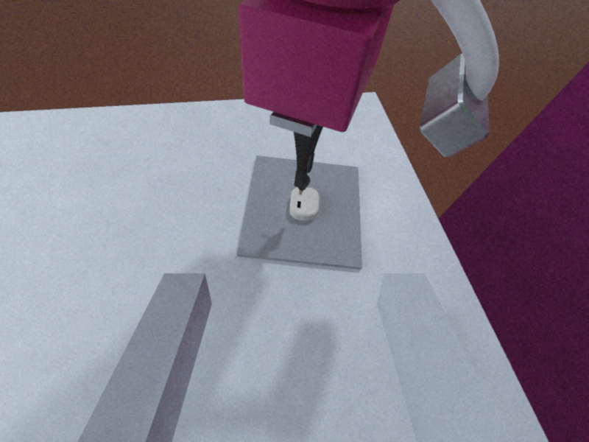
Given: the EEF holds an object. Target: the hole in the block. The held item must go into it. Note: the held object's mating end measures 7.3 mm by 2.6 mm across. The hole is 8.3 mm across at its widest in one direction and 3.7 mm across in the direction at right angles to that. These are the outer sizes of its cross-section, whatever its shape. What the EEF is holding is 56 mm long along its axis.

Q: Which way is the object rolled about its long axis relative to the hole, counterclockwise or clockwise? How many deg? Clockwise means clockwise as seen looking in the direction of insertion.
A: Can't tell exactly from this view: probably between 46° clockwise and 6° clockwise. A closer look or another angle would help.
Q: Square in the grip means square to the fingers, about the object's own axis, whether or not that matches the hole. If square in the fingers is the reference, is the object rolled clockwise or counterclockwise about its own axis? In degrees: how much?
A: Hard to tell from this view: somewhere between 25° clockwise and 15° counterclockwise. A closer look or another angle would help.
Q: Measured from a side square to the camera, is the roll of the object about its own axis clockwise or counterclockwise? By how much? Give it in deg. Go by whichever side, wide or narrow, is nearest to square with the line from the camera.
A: Can't tell exactly from this view: probably between 17° clockwise and 22° counterclockwise. I'd look again from closer, or from another side.
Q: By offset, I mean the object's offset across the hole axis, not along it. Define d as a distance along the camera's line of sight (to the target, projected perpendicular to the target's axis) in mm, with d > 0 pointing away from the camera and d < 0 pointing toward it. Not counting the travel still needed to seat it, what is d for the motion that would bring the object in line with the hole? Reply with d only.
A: 1.9
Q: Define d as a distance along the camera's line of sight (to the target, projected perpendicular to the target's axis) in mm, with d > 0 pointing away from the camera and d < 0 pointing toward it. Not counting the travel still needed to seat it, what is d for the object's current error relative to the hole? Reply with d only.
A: -1.9
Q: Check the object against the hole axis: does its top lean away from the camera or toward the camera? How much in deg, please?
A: Hard to tell from this view: probably between 38° toward and 19° away. A closer look or another angle would help.
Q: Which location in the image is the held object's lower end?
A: (301, 191)
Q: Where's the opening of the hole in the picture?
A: (299, 204)
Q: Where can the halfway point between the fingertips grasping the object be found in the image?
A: (303, 176)
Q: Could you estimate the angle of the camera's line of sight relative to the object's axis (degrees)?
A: 30°
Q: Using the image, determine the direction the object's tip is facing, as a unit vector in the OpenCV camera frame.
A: [-0.06, 0.41, 0.91]
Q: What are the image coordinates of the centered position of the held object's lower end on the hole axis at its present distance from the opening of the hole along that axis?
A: (301, 190)
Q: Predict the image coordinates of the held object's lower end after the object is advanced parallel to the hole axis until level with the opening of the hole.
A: (298, 206)
